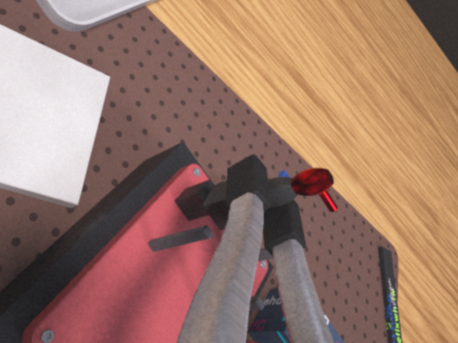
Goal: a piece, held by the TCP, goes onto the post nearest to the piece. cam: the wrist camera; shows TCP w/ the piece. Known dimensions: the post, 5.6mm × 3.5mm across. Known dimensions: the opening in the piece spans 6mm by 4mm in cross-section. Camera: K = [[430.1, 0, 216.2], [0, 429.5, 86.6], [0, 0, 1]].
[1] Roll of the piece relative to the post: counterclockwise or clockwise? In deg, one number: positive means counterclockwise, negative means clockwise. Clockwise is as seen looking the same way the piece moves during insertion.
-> 6
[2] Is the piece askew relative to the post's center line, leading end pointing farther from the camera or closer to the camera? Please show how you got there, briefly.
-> Leading end at [216, 208]
50 mm back along its center line: [323, 178]
If it were straight, that would be at [311, 180]
The difference has a component of 12.8 px farther from the camera
At about 1.6 px/mm, that's 12.8 / 1.6 = 8.0 mm
Its rear end leans asin(8.0 / 50) = 9° that way, so its leading end points closer to the camera
Final answer: closer
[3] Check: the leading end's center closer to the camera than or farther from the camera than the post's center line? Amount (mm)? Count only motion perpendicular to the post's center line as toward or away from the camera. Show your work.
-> Leading end at [216, 208], post at [209, 231]
Gap along the axis ≈ 5.4 mm
Pushed straight on, it lands at [207, 211]
Its miss has a component of 3.7 px farther from the camera
Scale that way ≈ 1.78 px/mm
Offset = 3.7 / 1.78 = 2.1 mm
Final answer: farther, 2.1 mm
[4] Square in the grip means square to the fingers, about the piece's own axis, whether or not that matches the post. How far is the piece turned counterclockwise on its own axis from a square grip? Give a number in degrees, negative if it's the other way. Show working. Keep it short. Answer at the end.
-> Across its leading end, its midline runs from [207, 196] to [225, 221]
Square in the fingers, that would run from [206, 198] to [225, 219]
So it's rolled about 9° clockwise
Final answer: -9
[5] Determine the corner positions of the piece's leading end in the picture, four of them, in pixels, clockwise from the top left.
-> [212, 187], [229, 211], [220, 231], [201, 206]
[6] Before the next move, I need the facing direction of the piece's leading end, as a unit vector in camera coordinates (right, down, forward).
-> [-0.76, 0.37, 0.53]
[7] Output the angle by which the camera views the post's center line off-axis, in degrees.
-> 41°
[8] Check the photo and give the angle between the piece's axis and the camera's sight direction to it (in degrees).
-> 52°
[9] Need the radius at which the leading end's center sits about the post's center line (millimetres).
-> 8.3 mm
